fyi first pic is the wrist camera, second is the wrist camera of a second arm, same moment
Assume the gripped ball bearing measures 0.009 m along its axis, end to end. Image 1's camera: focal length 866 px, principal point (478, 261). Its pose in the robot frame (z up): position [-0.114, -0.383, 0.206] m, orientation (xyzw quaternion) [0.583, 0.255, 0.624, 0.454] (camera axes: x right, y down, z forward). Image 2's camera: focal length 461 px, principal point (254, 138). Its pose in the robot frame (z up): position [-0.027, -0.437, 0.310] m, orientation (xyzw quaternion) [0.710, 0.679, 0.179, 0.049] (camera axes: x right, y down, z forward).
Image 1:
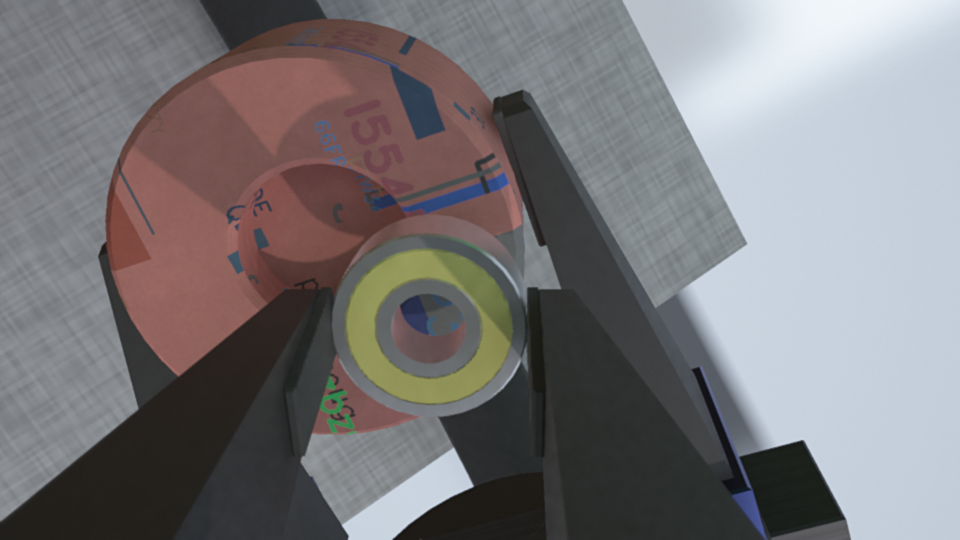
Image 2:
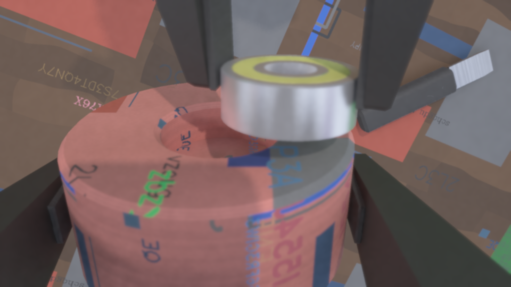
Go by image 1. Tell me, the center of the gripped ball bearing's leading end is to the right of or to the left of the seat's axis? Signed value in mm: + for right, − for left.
16

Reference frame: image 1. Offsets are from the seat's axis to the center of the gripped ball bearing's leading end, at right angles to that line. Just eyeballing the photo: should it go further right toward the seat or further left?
It should go further left.

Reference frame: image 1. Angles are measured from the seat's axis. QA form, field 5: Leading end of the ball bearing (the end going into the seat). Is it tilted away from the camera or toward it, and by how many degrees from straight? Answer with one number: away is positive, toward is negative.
4.9°

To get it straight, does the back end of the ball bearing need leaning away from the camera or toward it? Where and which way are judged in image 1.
Away from the camera
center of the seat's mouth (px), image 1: (324, 252)
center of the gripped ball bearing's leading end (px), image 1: (434, 303)
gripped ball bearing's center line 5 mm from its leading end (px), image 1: (431, 317)
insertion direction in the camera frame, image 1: [0.03, -0.39, 0.92]
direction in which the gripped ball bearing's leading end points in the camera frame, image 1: [0.04, -0.31, 0.95]
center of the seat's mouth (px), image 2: (220, 126)
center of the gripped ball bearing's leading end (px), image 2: (288, 115)
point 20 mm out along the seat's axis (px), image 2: (216, 31)
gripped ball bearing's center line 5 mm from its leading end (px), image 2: (289, 89)
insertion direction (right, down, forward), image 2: [0.00, 0.89, 0.45]
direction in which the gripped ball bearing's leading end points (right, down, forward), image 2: [-0.02, 0.93, 0.37]
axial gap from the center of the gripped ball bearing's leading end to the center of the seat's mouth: 7 mm
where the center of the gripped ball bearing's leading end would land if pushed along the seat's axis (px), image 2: (286, 147)
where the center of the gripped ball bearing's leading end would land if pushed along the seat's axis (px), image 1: (438, 282)
